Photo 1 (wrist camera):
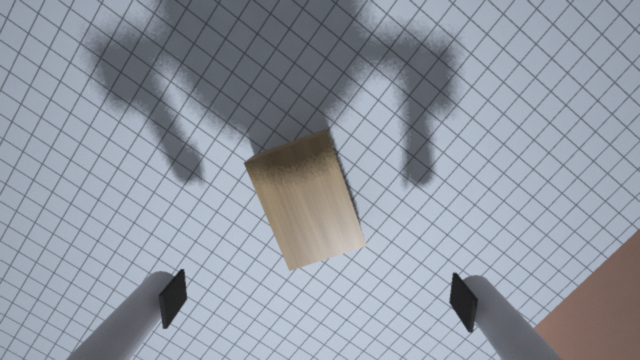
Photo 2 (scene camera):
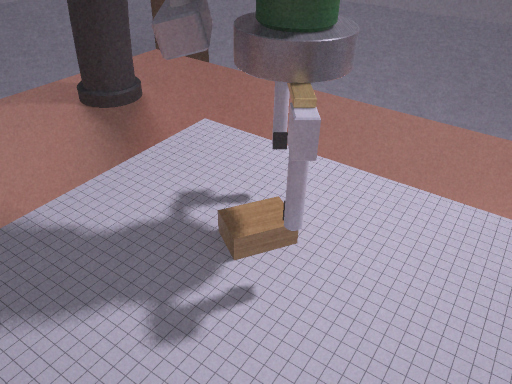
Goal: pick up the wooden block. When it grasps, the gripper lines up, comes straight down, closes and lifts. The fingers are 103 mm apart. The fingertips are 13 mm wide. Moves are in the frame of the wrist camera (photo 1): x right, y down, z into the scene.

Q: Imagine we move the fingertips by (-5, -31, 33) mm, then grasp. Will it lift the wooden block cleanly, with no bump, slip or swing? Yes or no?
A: Yes

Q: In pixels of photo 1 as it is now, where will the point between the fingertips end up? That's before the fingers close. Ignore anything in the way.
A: (308, 200)

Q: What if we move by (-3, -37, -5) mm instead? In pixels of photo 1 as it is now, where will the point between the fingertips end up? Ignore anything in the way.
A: (309, 191)

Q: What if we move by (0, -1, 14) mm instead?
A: (318, 272)

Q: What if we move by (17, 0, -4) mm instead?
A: (363, 288)

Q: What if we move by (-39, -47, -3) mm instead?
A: (215, 163)

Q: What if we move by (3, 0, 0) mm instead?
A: (326, 285)

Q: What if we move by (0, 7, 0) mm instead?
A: (318, 303)

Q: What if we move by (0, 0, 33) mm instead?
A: (318, 262)
